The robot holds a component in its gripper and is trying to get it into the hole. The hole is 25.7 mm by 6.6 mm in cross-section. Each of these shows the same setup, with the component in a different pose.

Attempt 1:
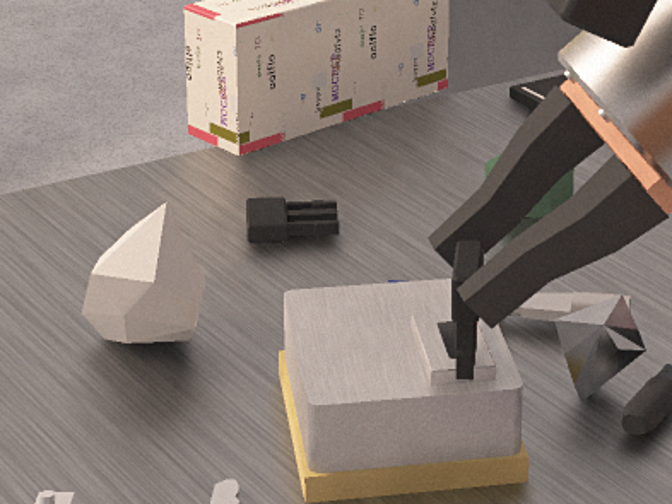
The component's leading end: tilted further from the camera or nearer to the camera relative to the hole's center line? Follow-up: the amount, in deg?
0°
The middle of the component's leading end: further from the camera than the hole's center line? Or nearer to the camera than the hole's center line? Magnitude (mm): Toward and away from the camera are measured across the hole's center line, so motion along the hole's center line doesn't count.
16.2 mm nearer
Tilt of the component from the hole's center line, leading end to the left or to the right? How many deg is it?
0°
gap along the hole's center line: 0.4 mm

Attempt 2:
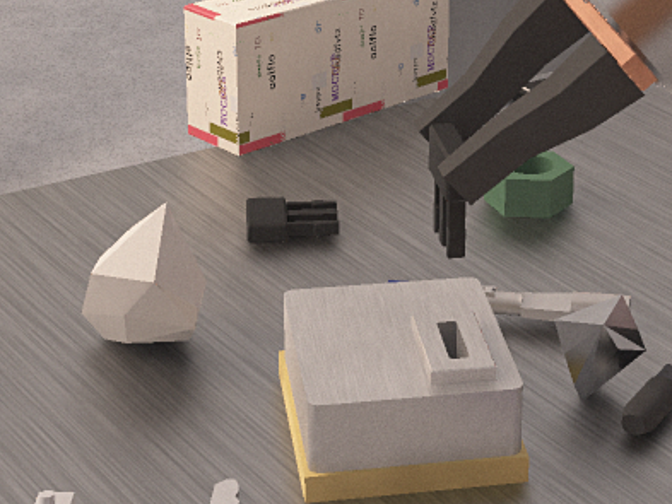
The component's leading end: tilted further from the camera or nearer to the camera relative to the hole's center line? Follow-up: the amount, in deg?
0°
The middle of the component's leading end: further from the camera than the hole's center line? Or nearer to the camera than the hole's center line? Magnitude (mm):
8.5 mm further
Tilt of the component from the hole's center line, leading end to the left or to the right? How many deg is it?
0°
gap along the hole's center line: 29.8 mm

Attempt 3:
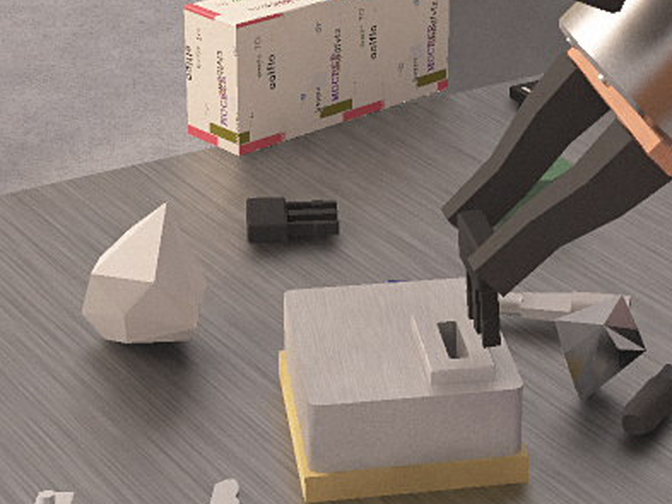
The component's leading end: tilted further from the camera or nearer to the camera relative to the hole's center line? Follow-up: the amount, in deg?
1° further
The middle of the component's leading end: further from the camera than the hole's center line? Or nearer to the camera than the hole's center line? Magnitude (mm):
8.9 mm nearer
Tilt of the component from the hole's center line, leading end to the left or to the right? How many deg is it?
3° right
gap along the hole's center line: 7.9 mm

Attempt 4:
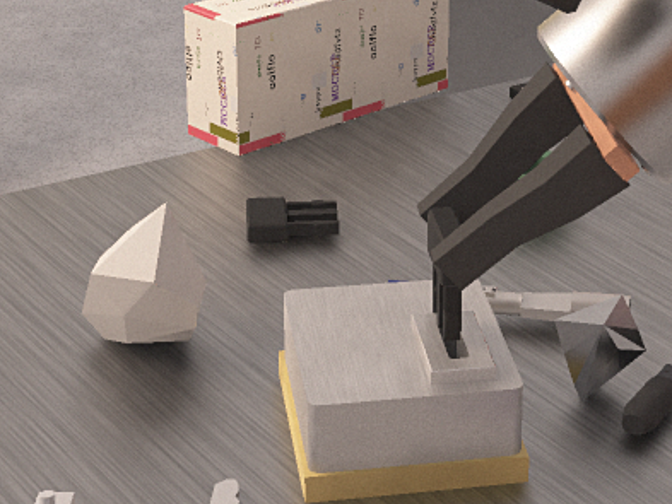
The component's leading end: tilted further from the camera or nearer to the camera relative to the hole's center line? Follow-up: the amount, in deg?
0°
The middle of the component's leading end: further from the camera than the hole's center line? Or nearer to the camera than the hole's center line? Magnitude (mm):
9.9 mm further
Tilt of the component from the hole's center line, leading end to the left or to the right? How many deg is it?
0°
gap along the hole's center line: 0.2 mm

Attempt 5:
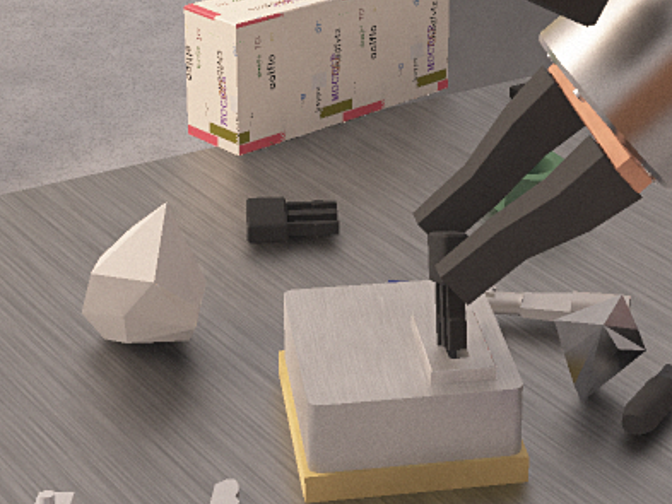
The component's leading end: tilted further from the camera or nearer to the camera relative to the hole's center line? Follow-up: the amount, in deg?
23° nearer
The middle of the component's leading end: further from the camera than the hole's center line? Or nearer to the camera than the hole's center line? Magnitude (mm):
13.8 mm nearer
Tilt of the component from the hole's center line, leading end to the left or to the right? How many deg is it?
3° right
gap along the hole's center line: 4.5 mm

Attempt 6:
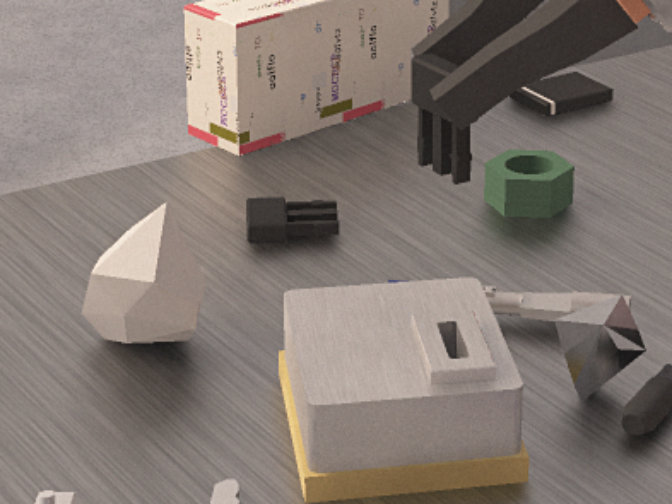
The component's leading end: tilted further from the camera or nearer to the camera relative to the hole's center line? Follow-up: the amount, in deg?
3° nearer
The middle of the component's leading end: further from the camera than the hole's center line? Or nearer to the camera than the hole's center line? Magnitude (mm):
17.0 mm further
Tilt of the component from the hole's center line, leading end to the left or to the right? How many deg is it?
0°
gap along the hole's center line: 50.7 mm

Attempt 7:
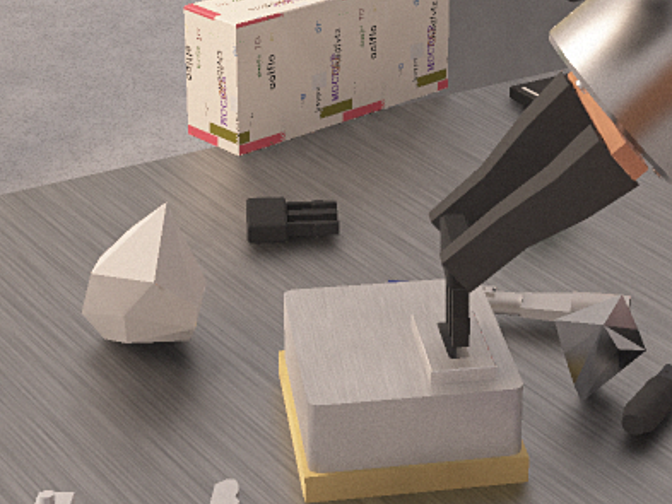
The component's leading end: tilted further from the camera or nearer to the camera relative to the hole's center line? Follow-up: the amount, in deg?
4° nearer
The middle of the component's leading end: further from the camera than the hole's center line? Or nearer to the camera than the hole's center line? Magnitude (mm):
2.3 mm further
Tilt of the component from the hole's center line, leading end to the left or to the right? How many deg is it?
1° right
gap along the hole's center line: 1.0 mm

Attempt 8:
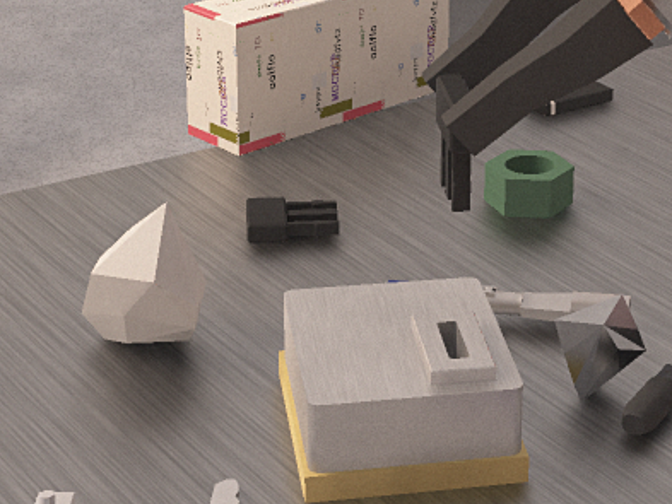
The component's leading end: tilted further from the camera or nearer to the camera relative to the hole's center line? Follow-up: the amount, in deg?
0°
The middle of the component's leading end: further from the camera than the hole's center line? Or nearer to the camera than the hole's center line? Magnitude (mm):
0.0 mm
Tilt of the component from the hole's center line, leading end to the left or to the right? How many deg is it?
0°
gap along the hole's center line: 49.6 mm
